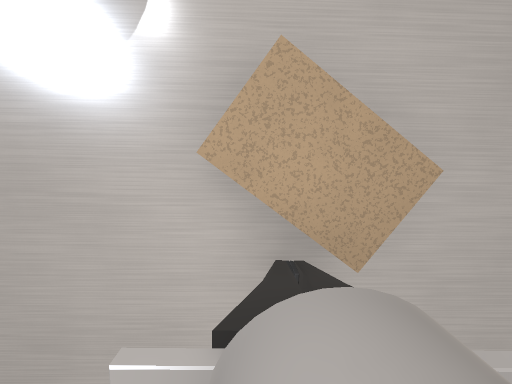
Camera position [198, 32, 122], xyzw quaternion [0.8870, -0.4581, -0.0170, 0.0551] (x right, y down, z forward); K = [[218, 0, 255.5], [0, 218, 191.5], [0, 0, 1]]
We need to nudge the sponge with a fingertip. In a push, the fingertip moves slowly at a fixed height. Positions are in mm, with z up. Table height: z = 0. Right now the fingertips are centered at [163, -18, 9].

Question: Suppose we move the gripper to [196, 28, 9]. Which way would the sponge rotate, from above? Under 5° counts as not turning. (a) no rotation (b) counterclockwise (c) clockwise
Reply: c
